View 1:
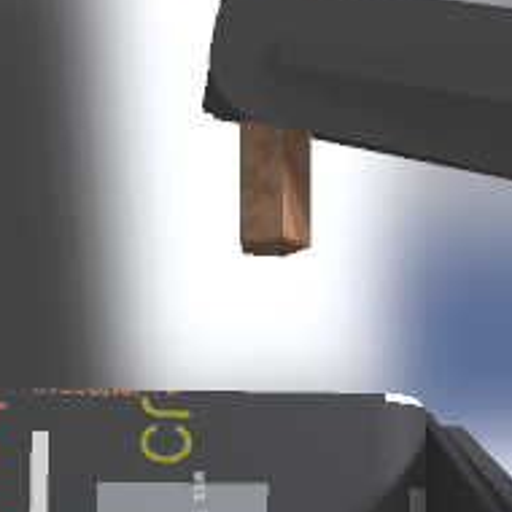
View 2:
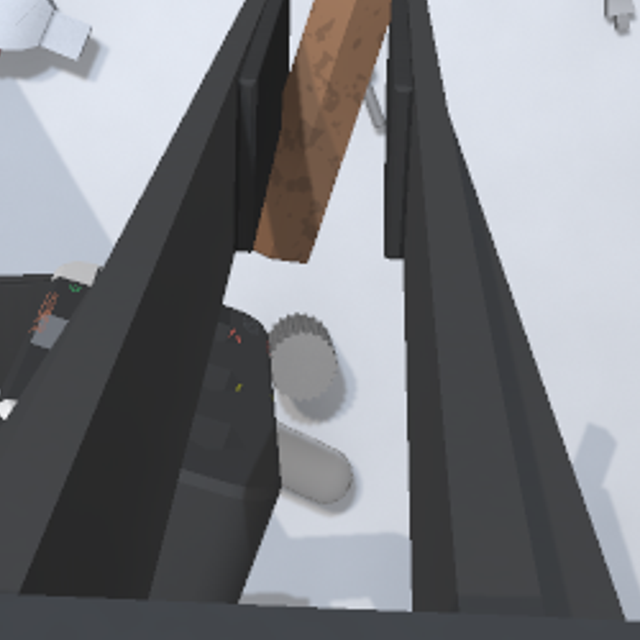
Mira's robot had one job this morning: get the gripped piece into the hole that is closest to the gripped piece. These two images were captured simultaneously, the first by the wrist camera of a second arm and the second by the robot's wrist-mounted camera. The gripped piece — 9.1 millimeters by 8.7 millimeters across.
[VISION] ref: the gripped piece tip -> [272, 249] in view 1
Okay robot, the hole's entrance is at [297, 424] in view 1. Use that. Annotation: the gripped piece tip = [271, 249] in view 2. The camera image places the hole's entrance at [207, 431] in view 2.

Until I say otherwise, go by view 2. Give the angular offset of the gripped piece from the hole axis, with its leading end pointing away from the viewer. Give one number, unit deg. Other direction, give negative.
-1

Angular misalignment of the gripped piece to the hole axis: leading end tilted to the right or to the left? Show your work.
Leading end at [271, 249]
20 mm back along its center line: [325, 89]
If it were straight, that would be at [329, 91]
The difference has a component of 5.1 px to the left
At about 8.55 px/mm, that's 5.1 / 8.55 = 0.6 mm
Its tail end leans asin(0.6 / 20) = 2° that way, so its leading end points to the right
=> right

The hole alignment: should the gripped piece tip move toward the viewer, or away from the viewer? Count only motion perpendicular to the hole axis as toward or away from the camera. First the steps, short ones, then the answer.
View 2: leading end at [271, 249], hole at [207, 431]
View 1: leading end at [272, 249], hole at [297, 424]
Let g be the gap along the axis, d the offset away from view 2's camera, and s the offset to the right in view 2
s ≈ -0.4 mm
In view 2 it looks 21.4 mm out along the axis: 0.93 g + 0.38 d = 21.4
In view 1 it looks -3.2 mm across the axis (right is positive): -1.0 d + 0.04 s = -3.2
Solving: g = 21.7 mm, d = 3.2 mm
=> toward

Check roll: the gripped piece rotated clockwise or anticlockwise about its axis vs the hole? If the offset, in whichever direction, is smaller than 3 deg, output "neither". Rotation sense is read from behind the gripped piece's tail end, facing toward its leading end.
clockwise
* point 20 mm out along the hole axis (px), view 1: [298, 264]
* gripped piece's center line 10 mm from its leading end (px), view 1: [272, 169]
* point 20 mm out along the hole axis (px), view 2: [266, 272]
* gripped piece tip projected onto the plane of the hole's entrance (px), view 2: [208, 420]
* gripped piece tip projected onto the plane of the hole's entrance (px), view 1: [271, 424]

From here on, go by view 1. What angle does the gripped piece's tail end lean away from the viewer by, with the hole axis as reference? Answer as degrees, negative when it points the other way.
-2
